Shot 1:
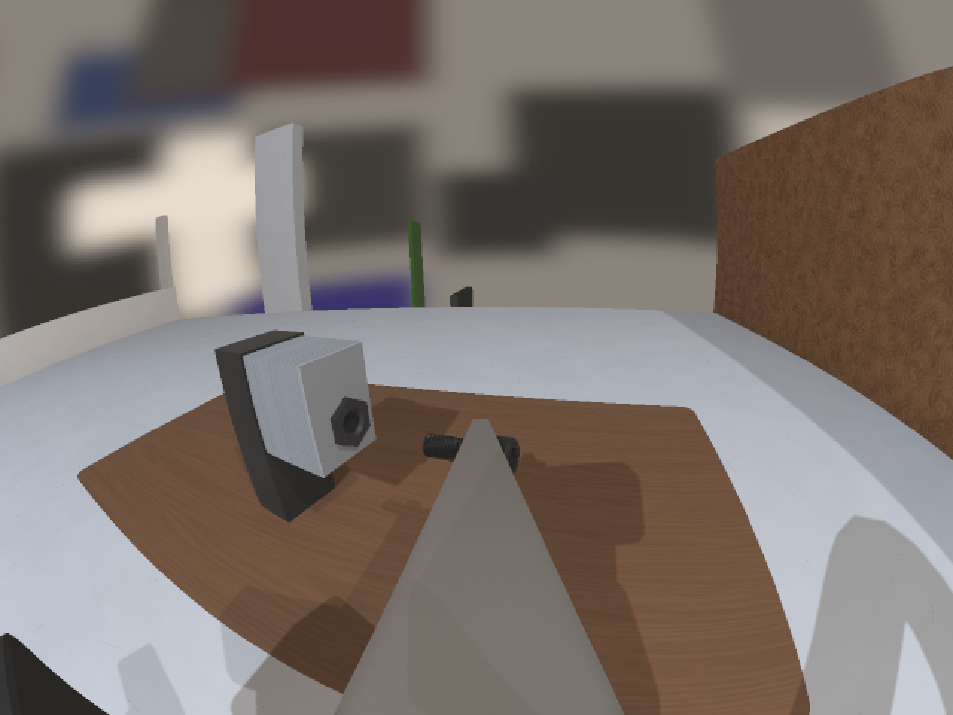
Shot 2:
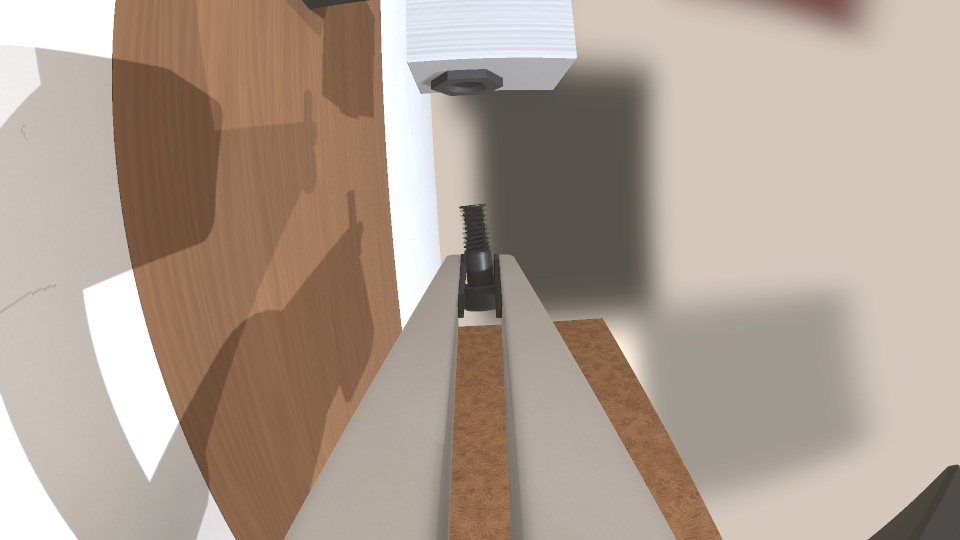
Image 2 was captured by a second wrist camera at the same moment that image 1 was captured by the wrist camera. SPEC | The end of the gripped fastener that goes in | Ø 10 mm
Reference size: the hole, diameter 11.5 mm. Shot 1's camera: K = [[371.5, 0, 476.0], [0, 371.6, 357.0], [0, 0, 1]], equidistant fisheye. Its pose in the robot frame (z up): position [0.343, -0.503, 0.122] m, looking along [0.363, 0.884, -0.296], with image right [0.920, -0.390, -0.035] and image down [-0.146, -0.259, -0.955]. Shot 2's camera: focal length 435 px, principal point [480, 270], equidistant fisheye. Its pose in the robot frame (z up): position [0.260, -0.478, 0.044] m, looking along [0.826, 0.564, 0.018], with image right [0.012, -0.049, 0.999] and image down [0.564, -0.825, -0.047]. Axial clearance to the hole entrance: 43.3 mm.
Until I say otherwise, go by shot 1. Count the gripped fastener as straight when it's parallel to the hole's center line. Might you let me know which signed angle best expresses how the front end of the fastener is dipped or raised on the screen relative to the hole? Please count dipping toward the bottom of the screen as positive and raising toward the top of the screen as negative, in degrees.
+2.4°
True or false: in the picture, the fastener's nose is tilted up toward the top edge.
False
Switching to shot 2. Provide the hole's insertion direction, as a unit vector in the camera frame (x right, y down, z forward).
[-0.04, -0.99, -0.14]
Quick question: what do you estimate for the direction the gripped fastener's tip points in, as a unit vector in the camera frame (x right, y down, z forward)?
[-0.11, -0.99, -0.13]
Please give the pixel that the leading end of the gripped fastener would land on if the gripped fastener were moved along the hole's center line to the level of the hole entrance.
[467, 85]
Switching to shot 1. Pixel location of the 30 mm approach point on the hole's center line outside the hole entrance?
[405, 435]
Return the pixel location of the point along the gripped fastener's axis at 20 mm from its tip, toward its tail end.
[472, 452]
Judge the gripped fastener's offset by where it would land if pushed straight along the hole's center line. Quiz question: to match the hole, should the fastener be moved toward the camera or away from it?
Away from it
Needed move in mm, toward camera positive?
-2.0 mm
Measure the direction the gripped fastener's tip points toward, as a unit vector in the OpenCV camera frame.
[-0.90, -0.04, 0.44]
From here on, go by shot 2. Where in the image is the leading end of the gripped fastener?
[472, 205]
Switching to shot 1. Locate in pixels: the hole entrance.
[353, 423]
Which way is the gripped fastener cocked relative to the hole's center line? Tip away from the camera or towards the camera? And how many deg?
2.9 degrees away
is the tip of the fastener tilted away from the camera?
yes
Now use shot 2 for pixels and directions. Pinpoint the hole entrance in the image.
[467, 87]
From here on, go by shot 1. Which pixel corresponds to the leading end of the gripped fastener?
[428, 444]
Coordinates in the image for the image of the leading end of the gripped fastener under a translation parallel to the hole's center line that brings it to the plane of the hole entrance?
[350, 425]
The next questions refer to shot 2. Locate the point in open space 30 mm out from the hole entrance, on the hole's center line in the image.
[470, 168]
